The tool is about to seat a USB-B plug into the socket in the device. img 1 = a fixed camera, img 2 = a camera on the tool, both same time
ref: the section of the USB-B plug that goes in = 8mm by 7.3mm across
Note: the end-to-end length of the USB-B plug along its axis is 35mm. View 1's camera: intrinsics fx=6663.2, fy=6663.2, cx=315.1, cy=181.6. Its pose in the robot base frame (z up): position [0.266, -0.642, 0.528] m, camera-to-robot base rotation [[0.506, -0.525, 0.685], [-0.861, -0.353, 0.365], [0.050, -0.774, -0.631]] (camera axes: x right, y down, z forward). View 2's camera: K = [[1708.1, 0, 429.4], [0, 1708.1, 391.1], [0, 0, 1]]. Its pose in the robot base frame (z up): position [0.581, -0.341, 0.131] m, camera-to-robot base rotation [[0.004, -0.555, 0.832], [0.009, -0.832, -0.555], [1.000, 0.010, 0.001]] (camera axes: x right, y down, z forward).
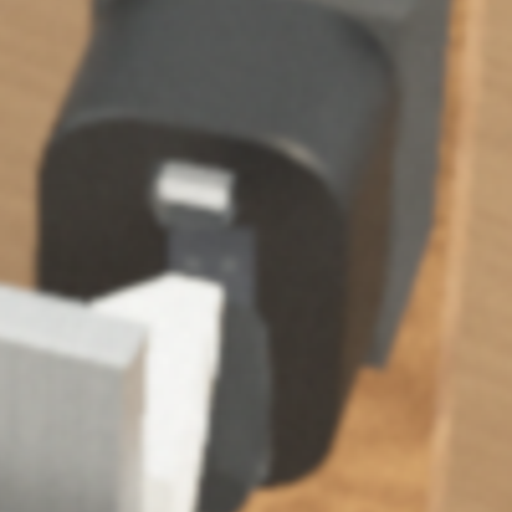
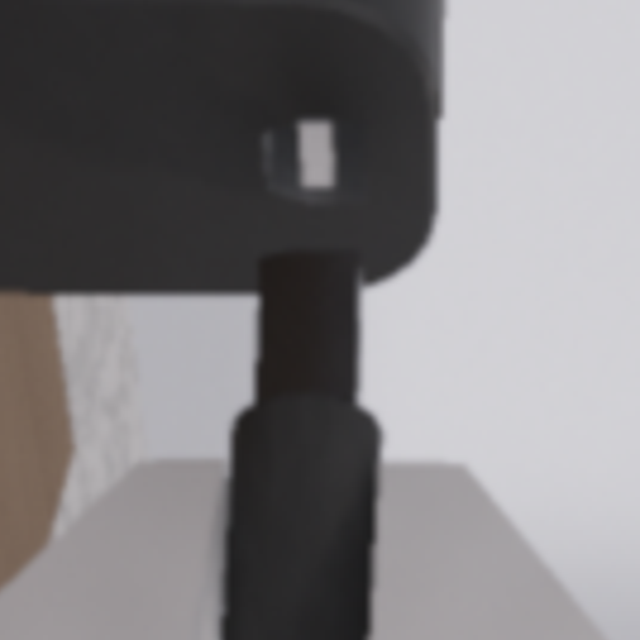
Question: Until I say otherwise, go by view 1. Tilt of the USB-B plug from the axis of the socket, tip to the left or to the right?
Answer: Left
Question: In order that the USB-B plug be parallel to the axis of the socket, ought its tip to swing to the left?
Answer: No
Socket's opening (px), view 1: (191, 198)
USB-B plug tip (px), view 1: (208, 256)
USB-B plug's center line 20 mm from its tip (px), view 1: (211, 392)
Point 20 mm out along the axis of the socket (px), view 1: (140, 328)
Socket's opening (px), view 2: (315, 163)
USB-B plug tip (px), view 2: (312, 273)
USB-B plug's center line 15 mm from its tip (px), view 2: (306, 462)
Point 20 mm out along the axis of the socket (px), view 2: (301, 368)
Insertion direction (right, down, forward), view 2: [0.01, -0.78, 0.63]
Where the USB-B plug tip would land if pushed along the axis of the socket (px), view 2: (317, 197)
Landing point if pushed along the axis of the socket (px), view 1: (228, 205)
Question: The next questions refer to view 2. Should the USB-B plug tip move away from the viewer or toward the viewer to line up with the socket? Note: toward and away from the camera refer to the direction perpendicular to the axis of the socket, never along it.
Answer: Toward
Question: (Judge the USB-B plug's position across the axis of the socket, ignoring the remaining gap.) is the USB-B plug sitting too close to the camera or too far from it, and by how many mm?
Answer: too far from the camera, 3.6 mm
